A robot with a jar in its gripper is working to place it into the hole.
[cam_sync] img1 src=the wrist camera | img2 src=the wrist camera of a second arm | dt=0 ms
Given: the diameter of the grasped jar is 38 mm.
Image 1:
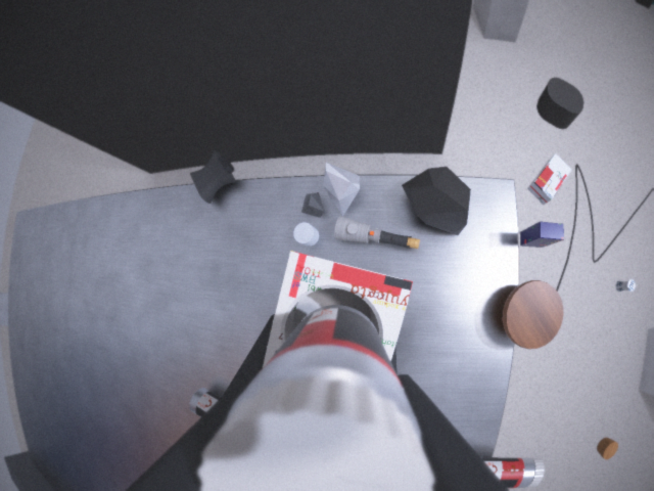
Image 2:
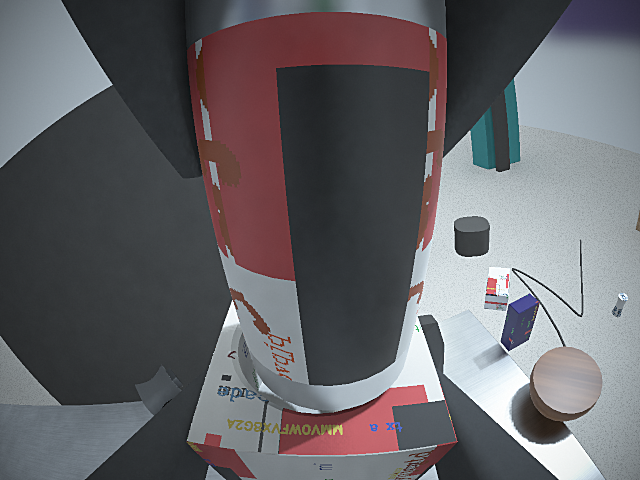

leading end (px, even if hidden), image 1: [336, 346]
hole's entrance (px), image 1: [331, 336]
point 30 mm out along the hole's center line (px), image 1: [330, 357]
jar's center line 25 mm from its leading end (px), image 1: [333, 365]
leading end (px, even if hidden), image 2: [329, 346]
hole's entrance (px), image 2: [317, 338]
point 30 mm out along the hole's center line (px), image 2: [316, 237]
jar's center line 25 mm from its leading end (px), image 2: [326, 263]
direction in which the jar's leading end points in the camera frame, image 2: [0.04, 0.87, 0.49]
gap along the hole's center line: 1 mm
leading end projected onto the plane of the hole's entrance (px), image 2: [329, 350]
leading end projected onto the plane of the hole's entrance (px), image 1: [336, 345]
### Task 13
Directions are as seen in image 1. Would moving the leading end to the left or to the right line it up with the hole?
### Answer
left
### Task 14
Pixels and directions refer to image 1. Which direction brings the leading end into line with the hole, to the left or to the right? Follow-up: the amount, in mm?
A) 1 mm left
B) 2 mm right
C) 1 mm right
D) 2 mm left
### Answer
D
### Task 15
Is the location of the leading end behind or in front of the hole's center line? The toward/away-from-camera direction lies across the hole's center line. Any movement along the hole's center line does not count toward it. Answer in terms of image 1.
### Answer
behind
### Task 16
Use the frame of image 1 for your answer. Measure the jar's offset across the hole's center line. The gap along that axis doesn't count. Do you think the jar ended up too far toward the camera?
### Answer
No
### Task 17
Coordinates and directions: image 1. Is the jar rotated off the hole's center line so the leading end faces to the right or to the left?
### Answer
right
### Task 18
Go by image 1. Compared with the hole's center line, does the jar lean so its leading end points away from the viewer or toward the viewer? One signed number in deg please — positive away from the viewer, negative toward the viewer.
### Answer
0
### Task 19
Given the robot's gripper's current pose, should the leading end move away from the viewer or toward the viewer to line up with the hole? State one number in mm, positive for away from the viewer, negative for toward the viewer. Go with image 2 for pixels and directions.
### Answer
4
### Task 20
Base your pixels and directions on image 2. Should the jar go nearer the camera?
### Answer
No
